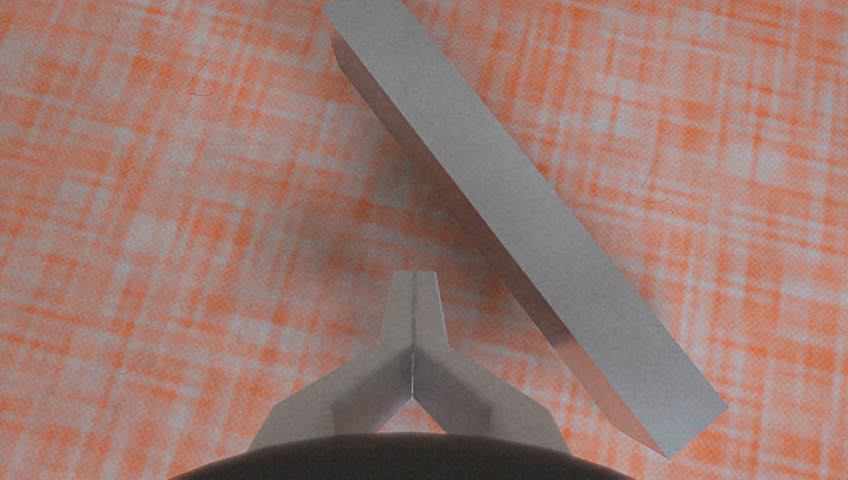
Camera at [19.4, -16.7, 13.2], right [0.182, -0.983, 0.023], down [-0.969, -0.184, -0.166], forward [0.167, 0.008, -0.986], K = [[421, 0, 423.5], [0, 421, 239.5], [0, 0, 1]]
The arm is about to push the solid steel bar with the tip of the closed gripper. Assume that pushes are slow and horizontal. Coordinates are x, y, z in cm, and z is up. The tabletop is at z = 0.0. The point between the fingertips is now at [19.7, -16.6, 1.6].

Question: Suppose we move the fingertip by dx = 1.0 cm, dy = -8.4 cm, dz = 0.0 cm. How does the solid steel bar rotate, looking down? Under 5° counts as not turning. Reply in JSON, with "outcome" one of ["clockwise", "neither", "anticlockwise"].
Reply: {"outcome": "anticlockwise"}

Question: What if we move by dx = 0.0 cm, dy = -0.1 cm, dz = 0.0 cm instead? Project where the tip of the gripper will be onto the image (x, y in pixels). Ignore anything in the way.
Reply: [418, 298]

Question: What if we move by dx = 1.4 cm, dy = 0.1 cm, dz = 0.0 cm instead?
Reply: [419, 246]
